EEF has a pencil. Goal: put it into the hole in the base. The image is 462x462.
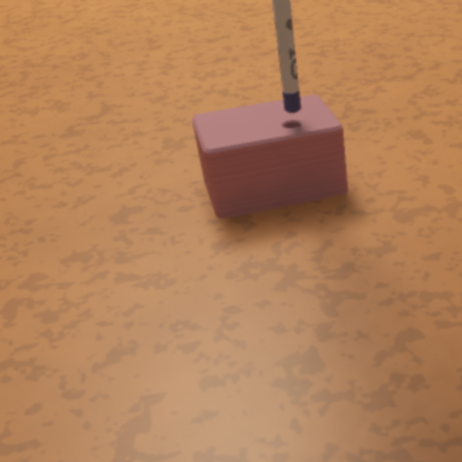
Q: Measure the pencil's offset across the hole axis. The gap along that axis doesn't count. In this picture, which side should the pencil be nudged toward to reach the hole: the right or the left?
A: It should be nudged toward the left.

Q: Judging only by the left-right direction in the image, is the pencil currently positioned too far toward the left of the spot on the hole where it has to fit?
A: No
